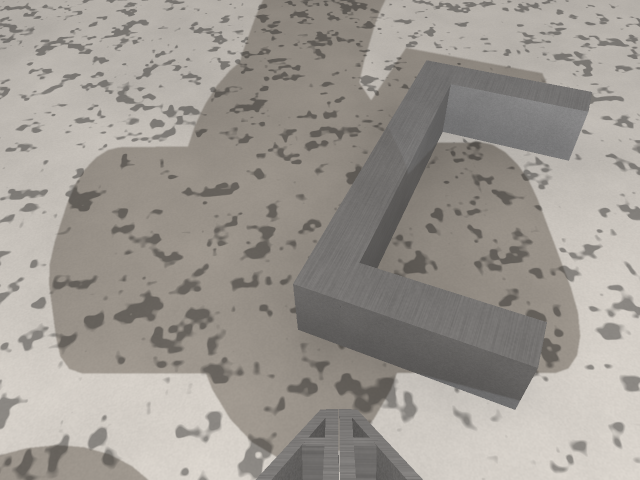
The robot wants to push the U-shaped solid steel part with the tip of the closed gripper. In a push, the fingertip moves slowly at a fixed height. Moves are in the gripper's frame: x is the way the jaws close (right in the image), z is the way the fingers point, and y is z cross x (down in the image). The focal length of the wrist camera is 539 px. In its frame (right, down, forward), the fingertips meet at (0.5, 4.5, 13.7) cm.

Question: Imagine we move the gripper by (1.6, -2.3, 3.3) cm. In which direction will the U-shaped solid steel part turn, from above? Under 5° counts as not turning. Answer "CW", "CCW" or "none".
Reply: none

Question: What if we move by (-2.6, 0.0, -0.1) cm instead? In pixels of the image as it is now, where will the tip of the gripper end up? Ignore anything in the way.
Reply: (237, 419)

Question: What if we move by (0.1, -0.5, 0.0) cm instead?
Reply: (341, 400)
